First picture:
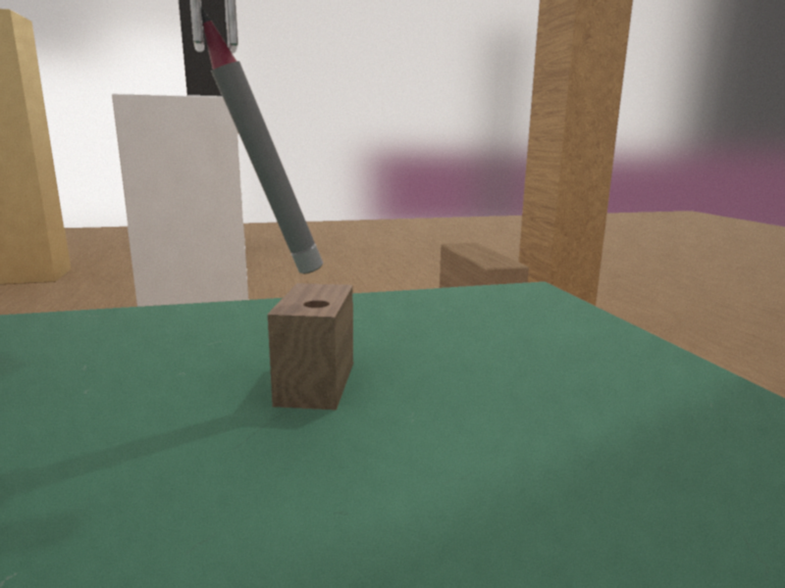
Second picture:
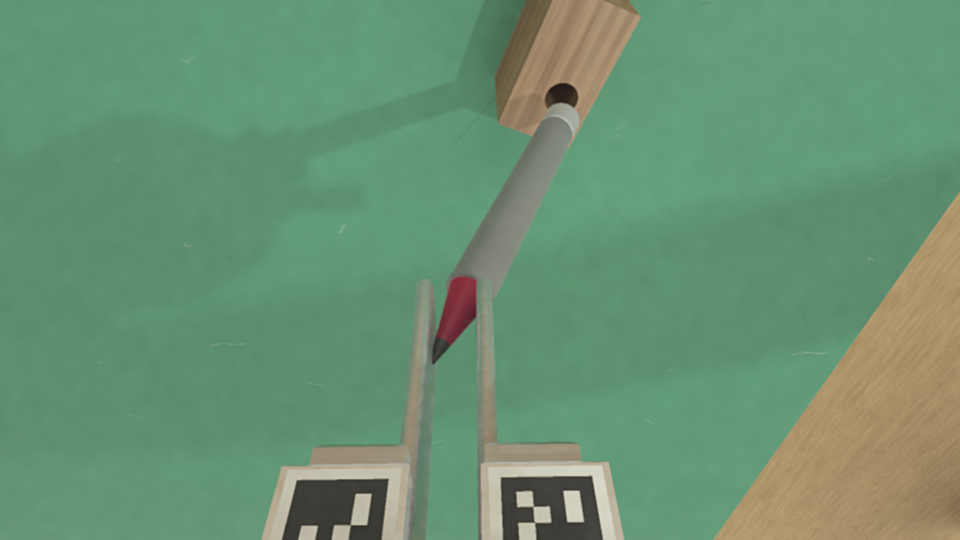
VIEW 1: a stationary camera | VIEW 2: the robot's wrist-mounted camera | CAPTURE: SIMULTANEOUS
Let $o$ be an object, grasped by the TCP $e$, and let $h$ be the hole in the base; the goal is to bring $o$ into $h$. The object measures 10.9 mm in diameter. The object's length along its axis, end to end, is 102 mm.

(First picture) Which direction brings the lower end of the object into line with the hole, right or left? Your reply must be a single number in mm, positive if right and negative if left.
1

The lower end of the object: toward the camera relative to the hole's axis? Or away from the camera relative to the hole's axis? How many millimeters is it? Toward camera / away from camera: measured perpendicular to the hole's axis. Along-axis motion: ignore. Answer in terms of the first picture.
0 mm

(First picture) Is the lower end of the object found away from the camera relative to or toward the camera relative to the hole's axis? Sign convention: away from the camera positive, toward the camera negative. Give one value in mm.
0

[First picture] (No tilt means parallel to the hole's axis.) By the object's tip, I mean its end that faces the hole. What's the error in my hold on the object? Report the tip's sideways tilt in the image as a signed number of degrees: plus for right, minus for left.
20°

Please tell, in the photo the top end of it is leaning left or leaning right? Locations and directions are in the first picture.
left

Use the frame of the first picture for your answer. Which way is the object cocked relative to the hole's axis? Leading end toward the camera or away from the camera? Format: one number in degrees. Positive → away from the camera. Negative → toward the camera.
5

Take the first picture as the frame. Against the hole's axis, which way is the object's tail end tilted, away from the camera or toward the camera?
Toward

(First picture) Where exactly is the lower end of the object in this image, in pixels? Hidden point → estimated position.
[311, 269]

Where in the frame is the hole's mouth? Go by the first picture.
[316, 304]

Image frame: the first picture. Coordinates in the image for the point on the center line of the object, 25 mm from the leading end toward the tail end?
[288, 214]

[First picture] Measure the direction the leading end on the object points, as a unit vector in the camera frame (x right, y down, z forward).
[0.32, 0.87, 0.38]

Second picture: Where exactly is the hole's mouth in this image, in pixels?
[561, 99]

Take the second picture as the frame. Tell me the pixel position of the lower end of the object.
[562, 118]

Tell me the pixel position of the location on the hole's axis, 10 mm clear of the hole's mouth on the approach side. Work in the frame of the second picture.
[565, 112]

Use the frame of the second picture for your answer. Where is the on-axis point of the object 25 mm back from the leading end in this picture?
[541, 157]

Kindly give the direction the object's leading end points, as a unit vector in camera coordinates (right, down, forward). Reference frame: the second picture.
[0.34, -0.64, 0.69]

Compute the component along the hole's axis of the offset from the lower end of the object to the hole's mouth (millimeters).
15

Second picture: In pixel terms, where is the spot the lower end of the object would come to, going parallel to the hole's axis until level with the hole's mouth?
[557, 97]

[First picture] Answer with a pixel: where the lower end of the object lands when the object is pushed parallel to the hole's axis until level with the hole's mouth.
[312, 303]
